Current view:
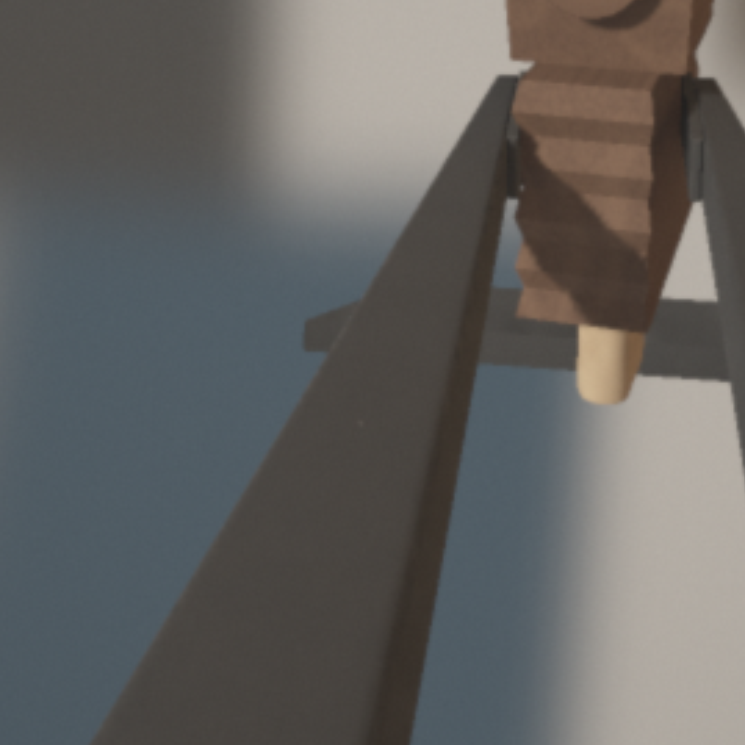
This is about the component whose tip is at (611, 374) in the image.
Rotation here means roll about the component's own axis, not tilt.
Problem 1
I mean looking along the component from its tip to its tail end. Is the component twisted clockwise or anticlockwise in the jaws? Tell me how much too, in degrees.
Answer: anticlockwise, 12 degrees
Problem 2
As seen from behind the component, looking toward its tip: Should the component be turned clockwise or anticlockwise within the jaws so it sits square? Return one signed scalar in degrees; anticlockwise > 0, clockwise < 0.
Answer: 12
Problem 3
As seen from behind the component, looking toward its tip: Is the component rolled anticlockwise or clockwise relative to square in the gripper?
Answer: clockwise
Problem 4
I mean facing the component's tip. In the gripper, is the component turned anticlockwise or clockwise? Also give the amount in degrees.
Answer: anticlockwise, 12 degrees
